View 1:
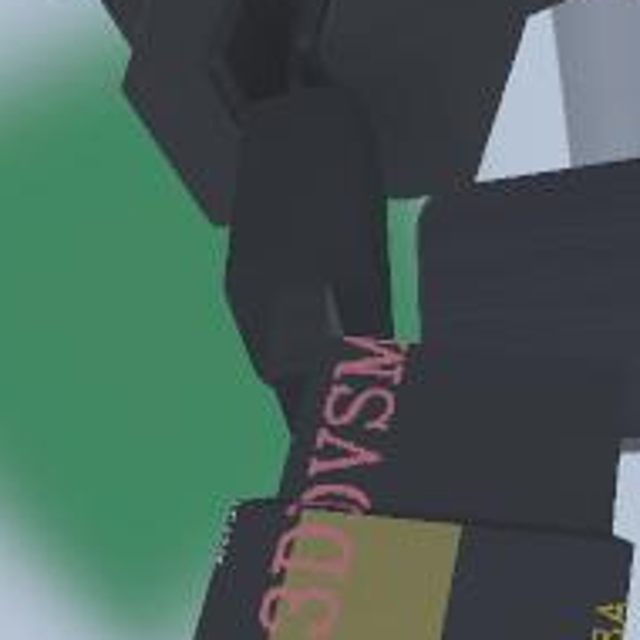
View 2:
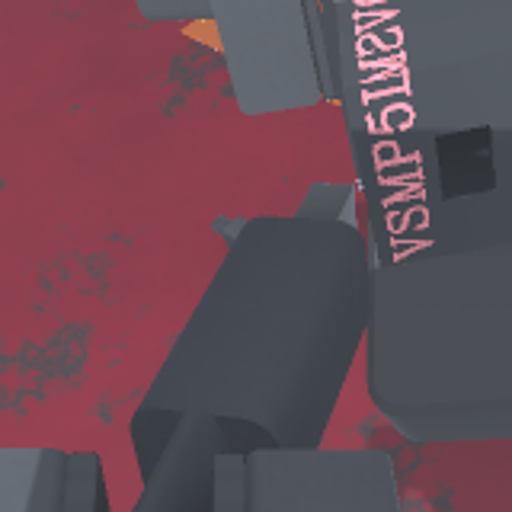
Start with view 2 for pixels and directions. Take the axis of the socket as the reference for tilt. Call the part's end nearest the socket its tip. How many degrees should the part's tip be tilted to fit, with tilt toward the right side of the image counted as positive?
-15°

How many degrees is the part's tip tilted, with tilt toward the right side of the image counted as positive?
15°

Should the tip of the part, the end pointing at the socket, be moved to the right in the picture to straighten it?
No

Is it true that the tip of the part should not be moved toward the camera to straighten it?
No

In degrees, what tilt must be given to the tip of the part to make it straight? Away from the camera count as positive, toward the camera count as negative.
-14°

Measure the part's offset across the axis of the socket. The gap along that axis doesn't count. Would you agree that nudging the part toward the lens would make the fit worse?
No

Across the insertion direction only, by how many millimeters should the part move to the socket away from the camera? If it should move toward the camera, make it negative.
-2 mm

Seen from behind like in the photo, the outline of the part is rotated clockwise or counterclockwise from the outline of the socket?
clockwise

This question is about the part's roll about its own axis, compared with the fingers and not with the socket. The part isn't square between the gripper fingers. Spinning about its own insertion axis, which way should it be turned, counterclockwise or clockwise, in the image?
clockwise

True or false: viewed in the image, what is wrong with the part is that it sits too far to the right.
False

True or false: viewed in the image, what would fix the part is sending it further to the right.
True

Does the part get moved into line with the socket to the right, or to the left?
right
